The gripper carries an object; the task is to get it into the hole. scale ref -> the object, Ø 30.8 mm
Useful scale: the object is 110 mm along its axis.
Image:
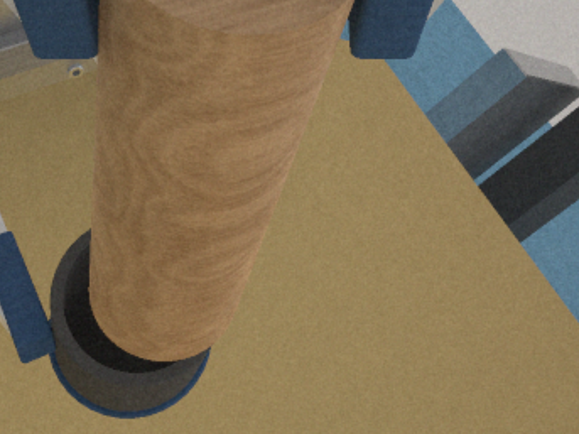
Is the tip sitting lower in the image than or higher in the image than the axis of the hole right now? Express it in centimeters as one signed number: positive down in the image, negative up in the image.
+0.2
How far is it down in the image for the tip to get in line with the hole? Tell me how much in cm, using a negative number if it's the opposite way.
-0.2
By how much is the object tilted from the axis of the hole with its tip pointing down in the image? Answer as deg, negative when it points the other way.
+7
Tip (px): (164, 287)
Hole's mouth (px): (138, 297)
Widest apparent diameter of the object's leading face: 149 px
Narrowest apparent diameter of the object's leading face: 140 px
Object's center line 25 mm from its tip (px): (175, 237)
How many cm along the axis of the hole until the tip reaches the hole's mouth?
Unclear when looking along the axis: roughly 0.5 to 2.8 cm. A look from the side would help.
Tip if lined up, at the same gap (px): (143, 275)
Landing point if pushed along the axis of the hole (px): (158, 308)
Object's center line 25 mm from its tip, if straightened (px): (175, 253)
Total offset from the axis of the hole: 0.5 cm
